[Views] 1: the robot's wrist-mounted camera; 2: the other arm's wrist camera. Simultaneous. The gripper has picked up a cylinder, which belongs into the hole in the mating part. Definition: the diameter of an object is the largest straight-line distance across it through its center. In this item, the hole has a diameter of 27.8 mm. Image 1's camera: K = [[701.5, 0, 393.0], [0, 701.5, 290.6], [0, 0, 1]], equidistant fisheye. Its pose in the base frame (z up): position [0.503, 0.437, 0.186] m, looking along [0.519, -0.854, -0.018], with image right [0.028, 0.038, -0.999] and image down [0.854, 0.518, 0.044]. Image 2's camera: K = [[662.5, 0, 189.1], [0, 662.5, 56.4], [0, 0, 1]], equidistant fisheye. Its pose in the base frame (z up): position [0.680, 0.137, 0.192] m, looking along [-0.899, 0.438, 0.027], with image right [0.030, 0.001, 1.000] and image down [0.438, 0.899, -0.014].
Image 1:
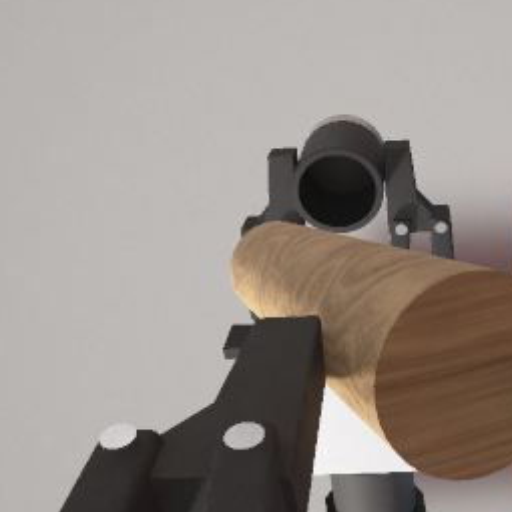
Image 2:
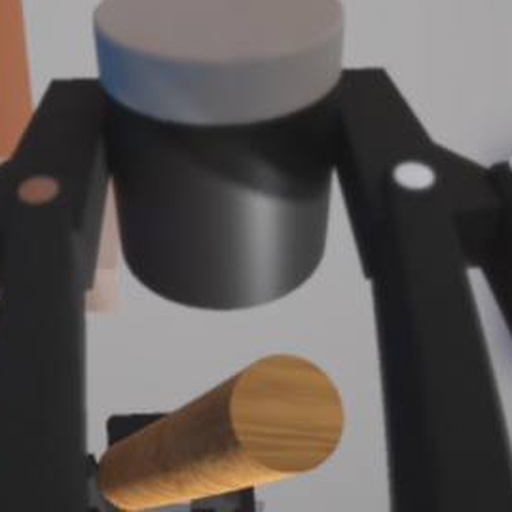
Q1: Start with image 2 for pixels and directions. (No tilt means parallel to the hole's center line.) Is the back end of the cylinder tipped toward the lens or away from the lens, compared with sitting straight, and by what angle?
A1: Away from the lens, 18.6°
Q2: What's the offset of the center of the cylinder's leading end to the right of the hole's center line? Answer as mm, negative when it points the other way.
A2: 14
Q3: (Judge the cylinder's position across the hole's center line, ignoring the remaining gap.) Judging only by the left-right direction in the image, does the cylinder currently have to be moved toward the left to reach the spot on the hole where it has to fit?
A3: Yes
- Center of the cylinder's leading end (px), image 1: (277, 268)
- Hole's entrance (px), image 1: (337, 191)
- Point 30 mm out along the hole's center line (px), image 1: (330, 229)
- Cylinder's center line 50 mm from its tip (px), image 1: (322, 293)
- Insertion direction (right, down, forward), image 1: [0.00, -0.52, 0.85]
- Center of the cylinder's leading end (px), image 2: (289, 412)
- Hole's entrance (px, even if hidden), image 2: (223, 236)
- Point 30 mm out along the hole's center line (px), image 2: (224, 351)
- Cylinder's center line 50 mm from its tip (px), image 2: (204, 448)
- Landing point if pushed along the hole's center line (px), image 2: (308, 235)
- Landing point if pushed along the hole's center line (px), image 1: (298, 195)
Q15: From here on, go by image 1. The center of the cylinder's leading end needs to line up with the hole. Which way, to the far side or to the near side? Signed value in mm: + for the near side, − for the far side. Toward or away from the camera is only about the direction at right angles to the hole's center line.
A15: 5
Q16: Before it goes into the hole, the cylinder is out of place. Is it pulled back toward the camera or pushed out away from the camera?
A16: Pushed out
